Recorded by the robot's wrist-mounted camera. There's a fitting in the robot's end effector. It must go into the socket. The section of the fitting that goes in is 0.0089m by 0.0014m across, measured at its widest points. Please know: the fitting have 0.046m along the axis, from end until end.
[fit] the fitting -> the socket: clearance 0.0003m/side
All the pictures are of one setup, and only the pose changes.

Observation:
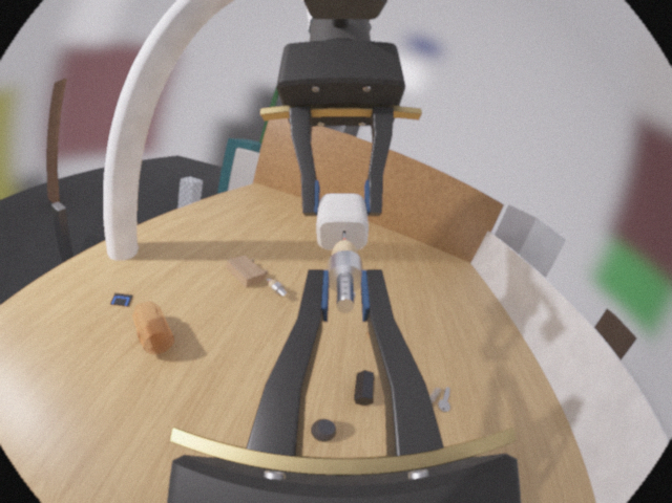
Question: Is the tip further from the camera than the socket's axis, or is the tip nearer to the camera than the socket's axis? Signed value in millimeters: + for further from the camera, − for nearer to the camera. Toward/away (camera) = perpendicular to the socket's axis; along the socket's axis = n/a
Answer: 0
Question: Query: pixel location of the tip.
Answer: (344, 238)
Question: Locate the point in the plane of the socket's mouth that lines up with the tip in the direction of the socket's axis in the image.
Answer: (344, 236)
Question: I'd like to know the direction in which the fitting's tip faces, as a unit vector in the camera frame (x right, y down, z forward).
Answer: [0.02, -0.68, 0.73]

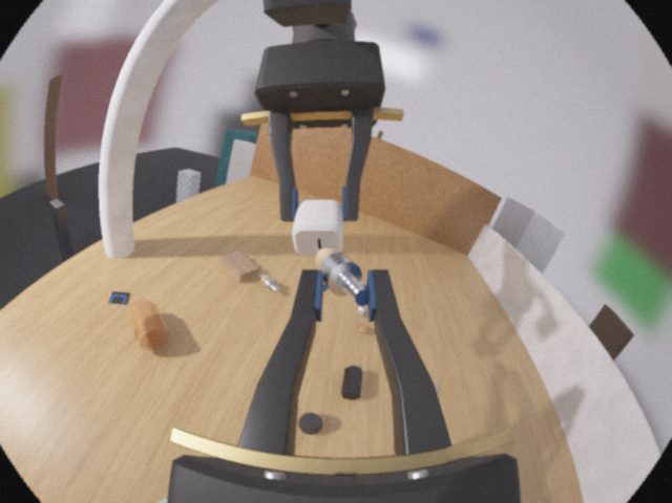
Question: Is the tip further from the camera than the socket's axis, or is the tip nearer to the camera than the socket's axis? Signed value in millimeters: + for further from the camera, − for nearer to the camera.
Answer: 0
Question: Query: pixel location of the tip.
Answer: (318, 250)
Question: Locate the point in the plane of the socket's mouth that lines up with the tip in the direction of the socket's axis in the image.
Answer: (319, 244)
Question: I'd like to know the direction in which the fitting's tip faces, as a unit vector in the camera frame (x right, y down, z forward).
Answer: [-0.46, -0.45, 0.76]

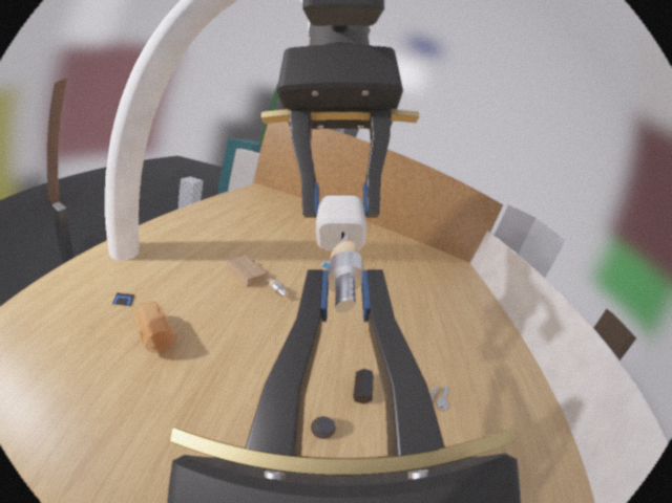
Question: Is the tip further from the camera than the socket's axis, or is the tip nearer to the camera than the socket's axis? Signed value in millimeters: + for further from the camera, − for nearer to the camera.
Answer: -3
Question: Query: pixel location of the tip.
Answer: (344, 238)
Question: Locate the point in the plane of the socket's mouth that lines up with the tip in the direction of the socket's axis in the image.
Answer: (344, 233)
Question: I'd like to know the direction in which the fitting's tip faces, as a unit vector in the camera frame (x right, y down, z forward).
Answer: [0.02, -0.68, 0.73]

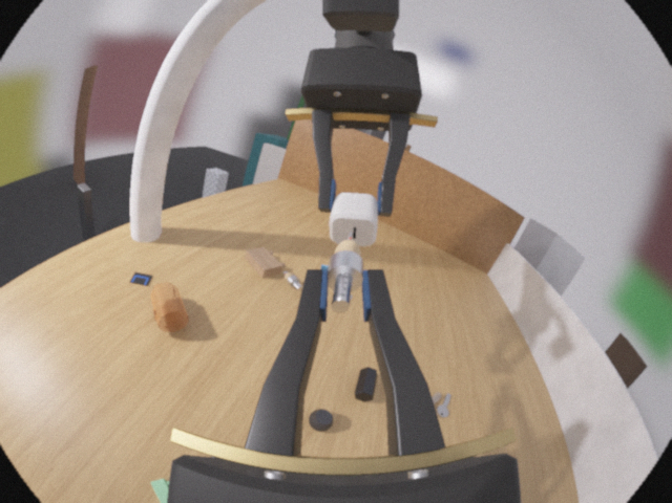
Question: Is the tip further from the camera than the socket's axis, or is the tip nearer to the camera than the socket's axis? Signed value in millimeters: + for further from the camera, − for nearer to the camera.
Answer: -6
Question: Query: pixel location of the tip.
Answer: (349, 237)
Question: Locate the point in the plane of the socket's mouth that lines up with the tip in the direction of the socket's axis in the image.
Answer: (351, 225)
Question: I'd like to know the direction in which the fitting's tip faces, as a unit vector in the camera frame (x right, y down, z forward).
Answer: [0.13, -0.70, 0.70]

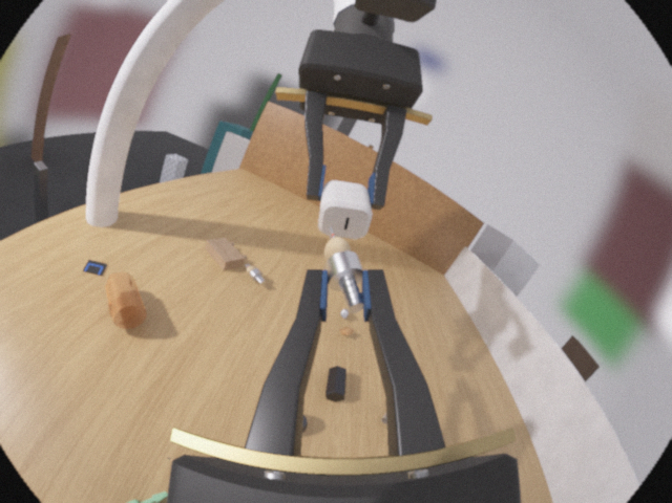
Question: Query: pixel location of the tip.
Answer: (330, 232)
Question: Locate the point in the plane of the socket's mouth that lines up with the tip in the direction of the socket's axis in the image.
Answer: (331, 223)
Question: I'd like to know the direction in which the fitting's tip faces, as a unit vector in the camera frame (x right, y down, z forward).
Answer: [-0.26, -0.79, 0.56]

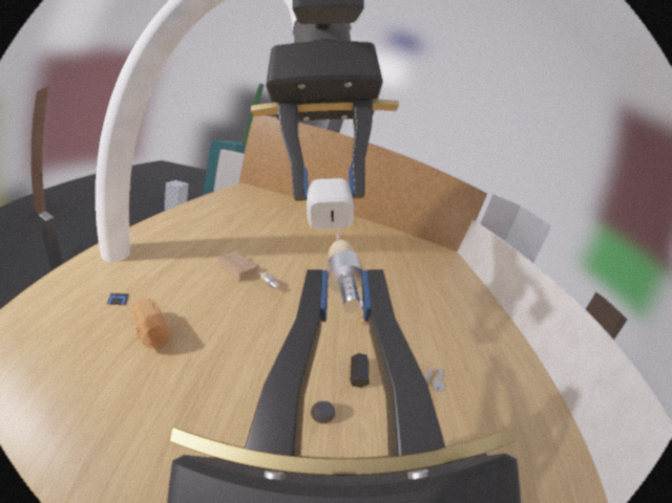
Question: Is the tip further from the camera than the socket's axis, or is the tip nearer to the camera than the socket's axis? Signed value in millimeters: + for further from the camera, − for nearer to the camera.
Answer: 0
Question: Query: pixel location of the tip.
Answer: (337, 238)
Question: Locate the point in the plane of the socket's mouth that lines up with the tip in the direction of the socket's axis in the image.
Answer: (335, 216)
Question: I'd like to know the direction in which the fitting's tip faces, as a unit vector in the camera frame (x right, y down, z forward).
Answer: [-0.12, -0.69, 0.72]
